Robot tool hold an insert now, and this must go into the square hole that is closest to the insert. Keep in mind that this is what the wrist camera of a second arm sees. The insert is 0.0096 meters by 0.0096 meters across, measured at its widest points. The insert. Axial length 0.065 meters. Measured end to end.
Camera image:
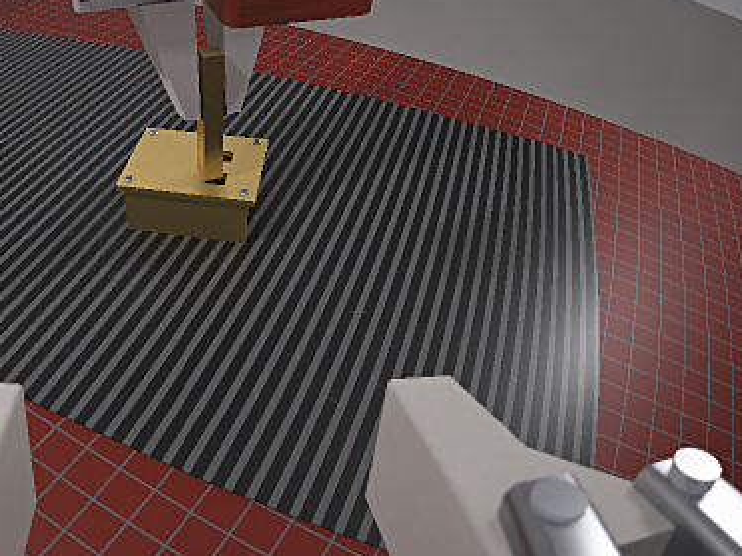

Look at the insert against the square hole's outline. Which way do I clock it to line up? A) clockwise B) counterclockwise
A
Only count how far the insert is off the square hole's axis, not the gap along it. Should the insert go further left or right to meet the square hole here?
right
